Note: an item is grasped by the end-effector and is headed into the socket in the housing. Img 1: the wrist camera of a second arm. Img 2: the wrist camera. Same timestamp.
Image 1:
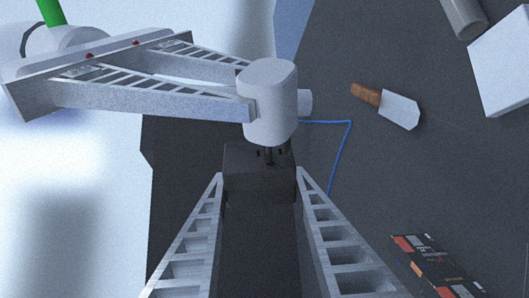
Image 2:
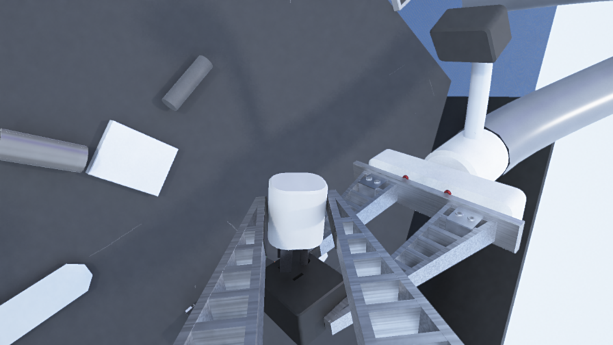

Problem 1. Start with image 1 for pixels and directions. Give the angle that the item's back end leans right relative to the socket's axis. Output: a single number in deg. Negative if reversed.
-1.8

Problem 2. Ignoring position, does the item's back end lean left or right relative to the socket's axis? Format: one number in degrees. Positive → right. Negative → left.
-1.8

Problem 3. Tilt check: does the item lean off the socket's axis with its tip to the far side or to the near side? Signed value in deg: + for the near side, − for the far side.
-8.7

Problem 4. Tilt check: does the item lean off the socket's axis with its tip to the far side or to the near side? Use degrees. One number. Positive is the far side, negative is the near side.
8.7

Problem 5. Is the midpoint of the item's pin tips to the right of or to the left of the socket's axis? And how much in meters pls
Right, 0.0020 m

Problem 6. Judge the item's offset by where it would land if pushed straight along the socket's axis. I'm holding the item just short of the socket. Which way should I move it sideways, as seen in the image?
Left.

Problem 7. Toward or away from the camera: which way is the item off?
Away from the camera

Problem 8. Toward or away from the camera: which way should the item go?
Toward the camera

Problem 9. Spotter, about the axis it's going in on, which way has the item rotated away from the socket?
Clockwise
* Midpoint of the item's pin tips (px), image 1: (273, 153)
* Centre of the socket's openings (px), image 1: (270, 157)
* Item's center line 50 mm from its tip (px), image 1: (266, 71)
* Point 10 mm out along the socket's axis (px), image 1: (269, 142)
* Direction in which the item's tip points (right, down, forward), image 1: [0.08, 0.75, 0.65]
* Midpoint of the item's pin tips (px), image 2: (293, 263)
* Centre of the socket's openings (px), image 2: (297, 266)
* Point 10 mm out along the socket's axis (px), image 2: (296, 252)
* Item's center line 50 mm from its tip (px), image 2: (298, 182)
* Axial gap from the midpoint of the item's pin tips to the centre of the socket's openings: 0.0013 m
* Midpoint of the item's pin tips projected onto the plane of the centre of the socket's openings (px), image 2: (293, 265)
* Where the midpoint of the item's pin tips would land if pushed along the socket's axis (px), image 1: (273, 155)

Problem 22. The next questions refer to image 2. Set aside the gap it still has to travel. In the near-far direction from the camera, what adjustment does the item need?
Move it nearer the camera.

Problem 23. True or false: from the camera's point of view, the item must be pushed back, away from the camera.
False
